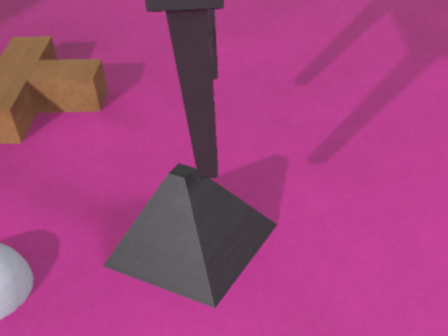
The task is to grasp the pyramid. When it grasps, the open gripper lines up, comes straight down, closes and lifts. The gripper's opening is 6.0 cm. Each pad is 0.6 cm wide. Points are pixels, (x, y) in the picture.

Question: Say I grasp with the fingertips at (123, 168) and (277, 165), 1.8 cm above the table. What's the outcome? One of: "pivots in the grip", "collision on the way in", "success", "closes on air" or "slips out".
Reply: closes on air
